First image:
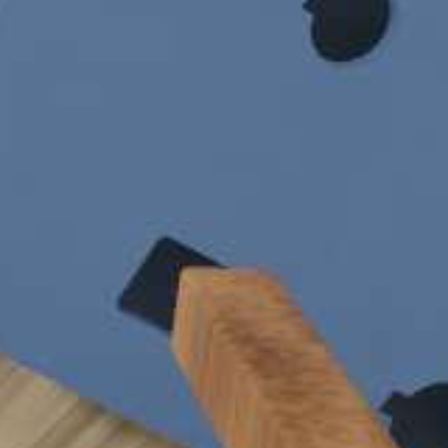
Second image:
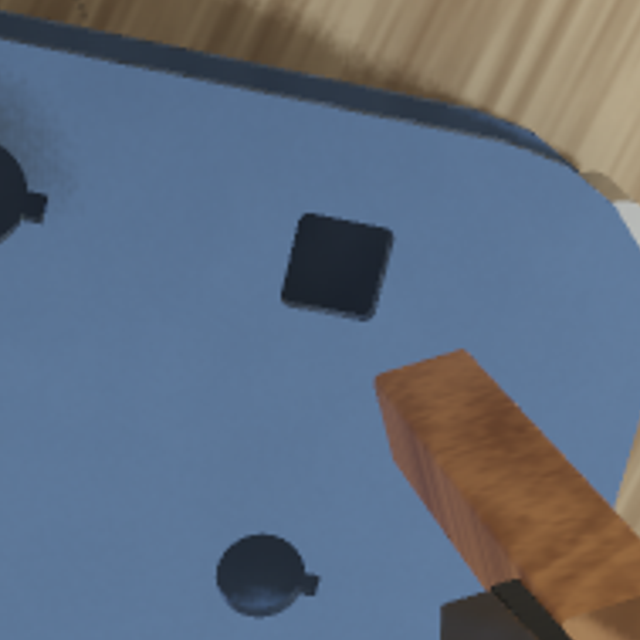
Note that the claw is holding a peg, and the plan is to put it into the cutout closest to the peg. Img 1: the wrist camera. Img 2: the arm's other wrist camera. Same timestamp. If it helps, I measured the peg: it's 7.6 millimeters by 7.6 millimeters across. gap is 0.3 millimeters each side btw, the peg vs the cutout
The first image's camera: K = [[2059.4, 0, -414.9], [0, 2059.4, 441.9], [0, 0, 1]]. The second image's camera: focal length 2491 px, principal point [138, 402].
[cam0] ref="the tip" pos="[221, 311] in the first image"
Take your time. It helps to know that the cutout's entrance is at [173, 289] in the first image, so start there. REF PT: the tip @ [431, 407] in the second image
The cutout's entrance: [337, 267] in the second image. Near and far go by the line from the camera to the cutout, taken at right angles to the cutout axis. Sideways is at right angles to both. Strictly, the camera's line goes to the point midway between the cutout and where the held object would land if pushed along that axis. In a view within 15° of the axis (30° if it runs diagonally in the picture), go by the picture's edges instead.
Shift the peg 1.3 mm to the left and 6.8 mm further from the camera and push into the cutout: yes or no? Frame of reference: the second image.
No. That move goes the wrong way. Swing the peg's back end 4° to the left, pivoting on its tip. Turn it 28° clockwise, as seen from its back end. Move the peg 1.3 mm to the left and 6.8 mm nearer to the camera. Then slide it straight in.
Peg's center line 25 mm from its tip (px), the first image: [303, 441]
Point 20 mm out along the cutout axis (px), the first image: [239, 373]
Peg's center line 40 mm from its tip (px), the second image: [584, 596]
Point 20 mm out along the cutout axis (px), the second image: [372, 335]
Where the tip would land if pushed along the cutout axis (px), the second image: [387, 328]
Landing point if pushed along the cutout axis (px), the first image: [151, 225]
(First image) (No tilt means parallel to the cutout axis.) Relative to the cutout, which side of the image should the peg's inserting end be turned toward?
Left
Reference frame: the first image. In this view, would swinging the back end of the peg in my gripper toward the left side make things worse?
Yes
